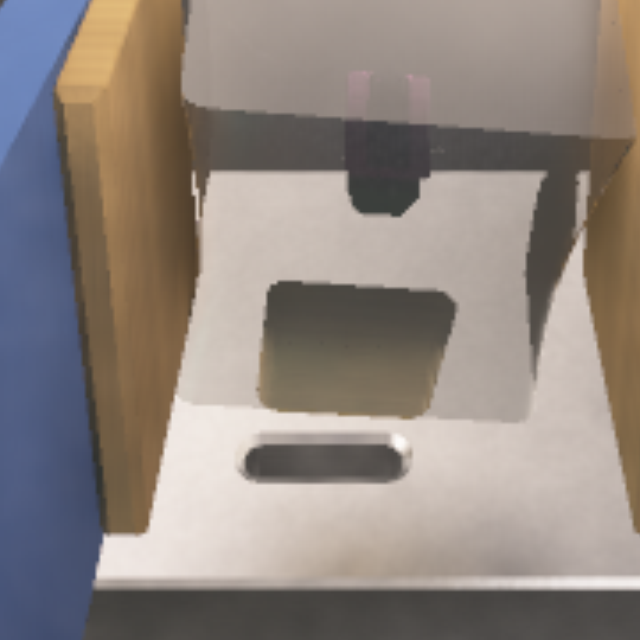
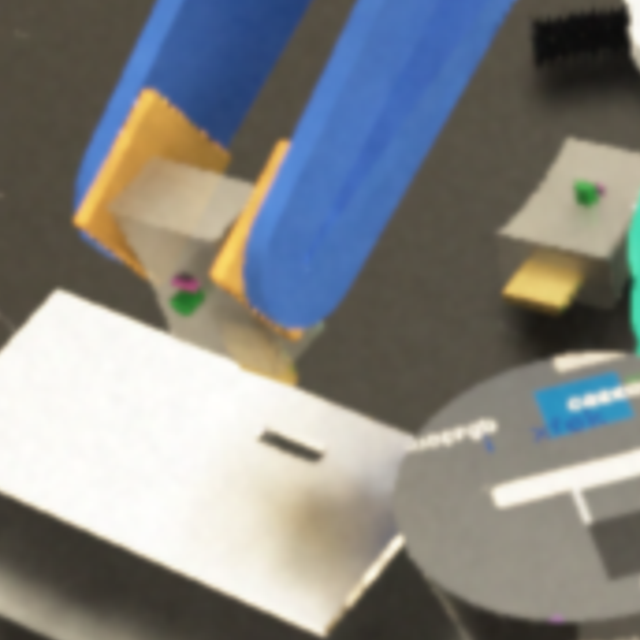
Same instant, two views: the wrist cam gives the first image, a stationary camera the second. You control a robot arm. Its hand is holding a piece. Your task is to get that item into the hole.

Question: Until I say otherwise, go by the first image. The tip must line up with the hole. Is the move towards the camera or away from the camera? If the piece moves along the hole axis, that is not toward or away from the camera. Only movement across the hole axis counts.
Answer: away
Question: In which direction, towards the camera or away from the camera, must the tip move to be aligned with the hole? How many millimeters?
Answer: 2.2 mm away
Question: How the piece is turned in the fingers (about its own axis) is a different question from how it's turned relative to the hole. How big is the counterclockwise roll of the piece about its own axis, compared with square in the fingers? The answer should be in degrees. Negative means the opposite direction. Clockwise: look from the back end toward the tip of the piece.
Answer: 0
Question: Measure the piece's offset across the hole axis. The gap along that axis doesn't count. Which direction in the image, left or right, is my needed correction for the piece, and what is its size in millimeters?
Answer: Left, 1.5 mm
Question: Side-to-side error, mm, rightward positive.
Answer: 1.5 mm
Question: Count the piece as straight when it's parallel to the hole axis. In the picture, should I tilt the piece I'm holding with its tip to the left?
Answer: No
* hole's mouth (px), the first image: x=323, y=457
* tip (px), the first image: x=343, y=400
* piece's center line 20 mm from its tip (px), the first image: x=378, y=217
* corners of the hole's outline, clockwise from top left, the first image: x=245, y=441, x=402, y=441, x=402, y=474, x=243, y=474
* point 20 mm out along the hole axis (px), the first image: x=312, y=306
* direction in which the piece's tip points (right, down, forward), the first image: [-0.12, 0.67, 0.73]
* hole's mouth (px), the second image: x=289, y=443
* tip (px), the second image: x=268, y=373
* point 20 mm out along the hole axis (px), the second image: x=255, y=351
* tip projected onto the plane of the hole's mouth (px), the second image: x=288, y=429
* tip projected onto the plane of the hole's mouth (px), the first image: x=347, y=484
